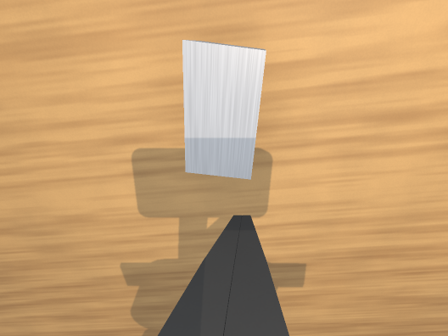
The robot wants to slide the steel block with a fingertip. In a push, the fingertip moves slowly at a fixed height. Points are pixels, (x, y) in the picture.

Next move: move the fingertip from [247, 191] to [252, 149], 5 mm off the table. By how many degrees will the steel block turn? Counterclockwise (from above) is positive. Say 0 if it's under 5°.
10
